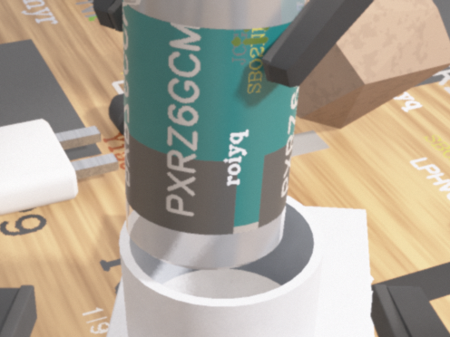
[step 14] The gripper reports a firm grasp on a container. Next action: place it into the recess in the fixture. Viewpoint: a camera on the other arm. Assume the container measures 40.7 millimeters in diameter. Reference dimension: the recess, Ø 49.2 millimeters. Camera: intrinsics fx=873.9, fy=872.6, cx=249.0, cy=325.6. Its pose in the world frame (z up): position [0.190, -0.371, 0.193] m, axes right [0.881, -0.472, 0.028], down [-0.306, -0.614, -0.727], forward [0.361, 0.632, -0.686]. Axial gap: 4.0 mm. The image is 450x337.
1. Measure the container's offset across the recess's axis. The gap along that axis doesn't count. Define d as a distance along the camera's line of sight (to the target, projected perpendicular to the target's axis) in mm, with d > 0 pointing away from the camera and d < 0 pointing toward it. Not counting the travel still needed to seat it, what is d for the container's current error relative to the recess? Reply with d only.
-2
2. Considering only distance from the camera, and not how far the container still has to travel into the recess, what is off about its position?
It is too close to the camera
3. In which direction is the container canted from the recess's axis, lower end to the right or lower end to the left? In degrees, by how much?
left, 3°
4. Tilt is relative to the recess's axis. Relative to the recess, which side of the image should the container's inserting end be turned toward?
Right
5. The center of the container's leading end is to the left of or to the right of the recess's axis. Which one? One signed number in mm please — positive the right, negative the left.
-5
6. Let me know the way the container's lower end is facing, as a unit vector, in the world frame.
[-0.09, -0.08, -0.99]
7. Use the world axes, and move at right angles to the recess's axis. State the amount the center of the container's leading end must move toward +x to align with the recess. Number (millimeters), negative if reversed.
+5
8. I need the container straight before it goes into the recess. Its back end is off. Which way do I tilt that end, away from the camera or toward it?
Toward the camera.
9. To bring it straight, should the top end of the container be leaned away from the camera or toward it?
Lean it 7 degrees toward the camera.
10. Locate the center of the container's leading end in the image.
(204, 231)
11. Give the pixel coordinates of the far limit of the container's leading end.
(204, 197)
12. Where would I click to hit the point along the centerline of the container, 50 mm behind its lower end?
(213, 41)
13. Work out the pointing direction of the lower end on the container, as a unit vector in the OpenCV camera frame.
[-0.07, 0.80, 0.60]
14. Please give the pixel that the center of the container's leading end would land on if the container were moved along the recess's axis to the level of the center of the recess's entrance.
(204, 243)
